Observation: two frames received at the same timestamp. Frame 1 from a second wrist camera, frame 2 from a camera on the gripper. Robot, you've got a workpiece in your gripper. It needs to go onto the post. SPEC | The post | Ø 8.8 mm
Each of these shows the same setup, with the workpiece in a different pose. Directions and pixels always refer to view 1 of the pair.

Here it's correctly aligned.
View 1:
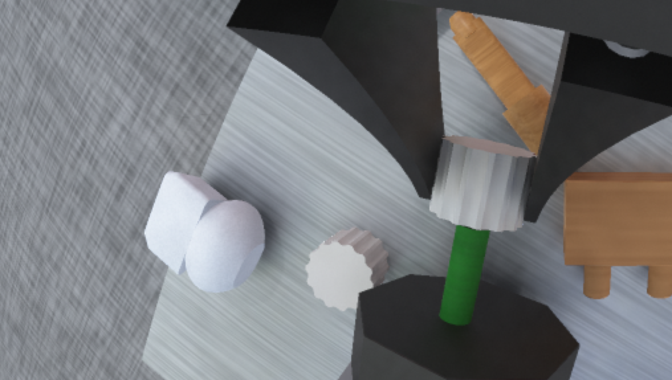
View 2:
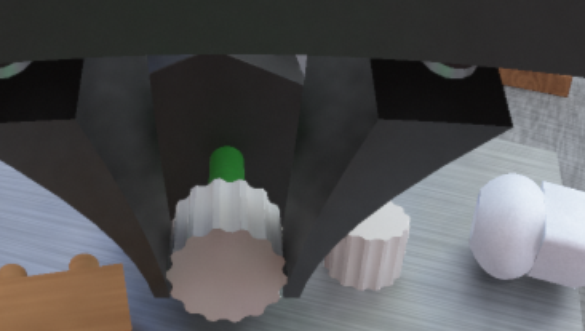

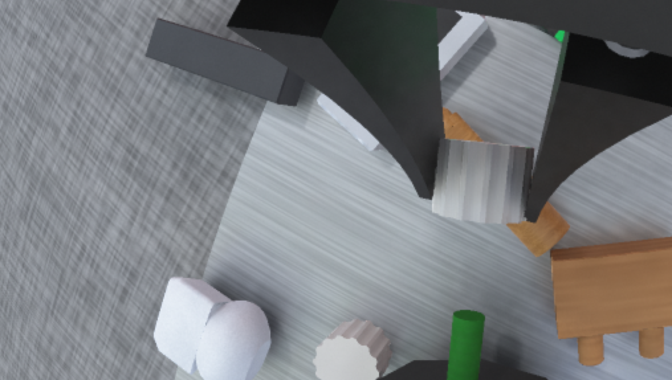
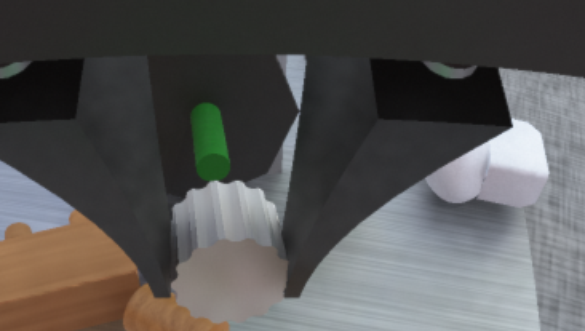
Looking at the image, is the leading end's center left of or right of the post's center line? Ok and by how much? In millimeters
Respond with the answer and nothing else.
0.1 mm left

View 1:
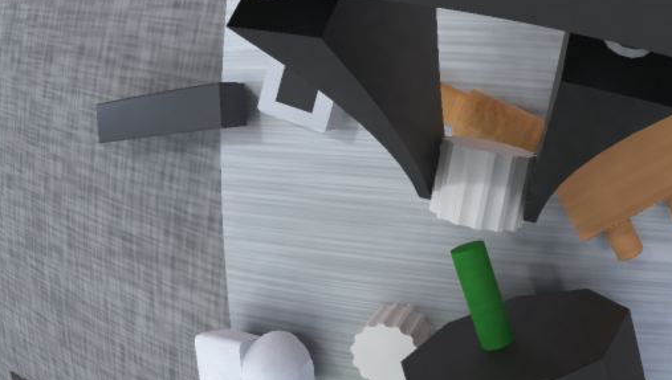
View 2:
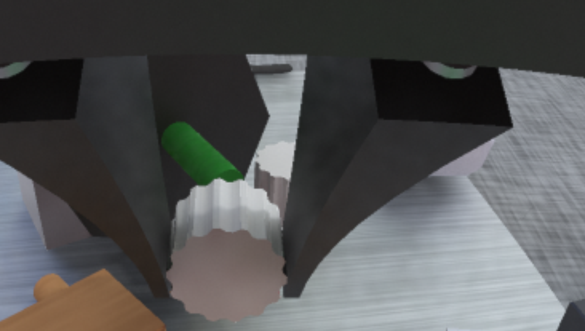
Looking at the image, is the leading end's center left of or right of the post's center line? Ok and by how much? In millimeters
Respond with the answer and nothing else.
4.4 mm right

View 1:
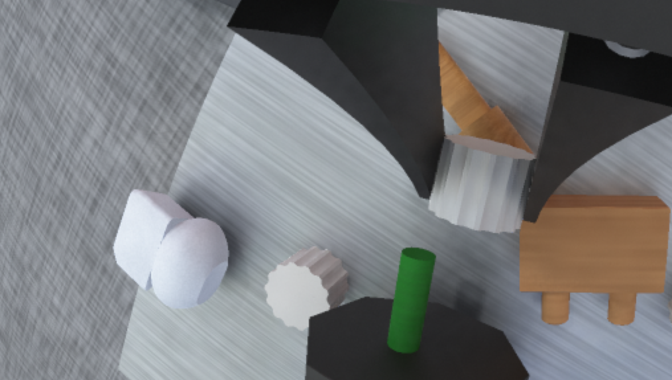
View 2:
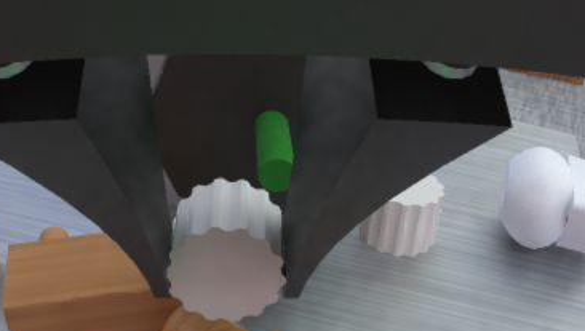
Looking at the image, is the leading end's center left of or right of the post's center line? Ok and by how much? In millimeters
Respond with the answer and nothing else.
12.0 mm right

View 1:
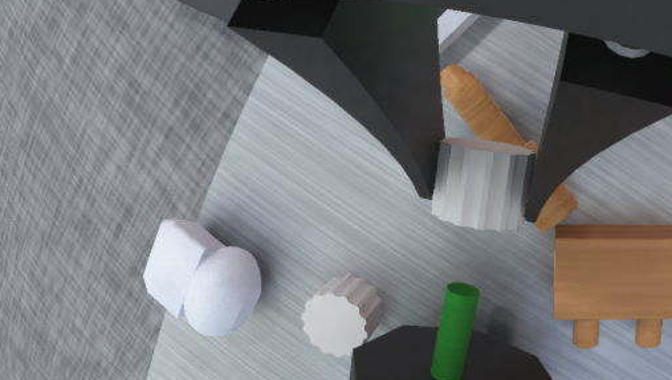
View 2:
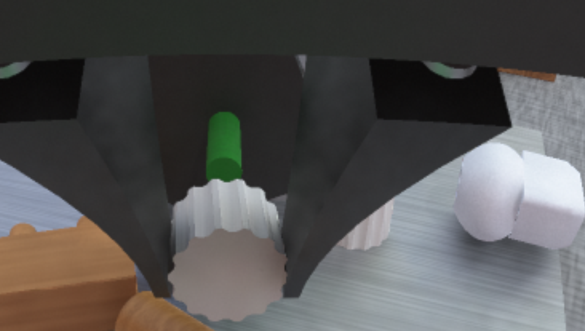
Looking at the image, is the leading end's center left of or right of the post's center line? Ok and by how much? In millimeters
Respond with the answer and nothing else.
0.0 mm
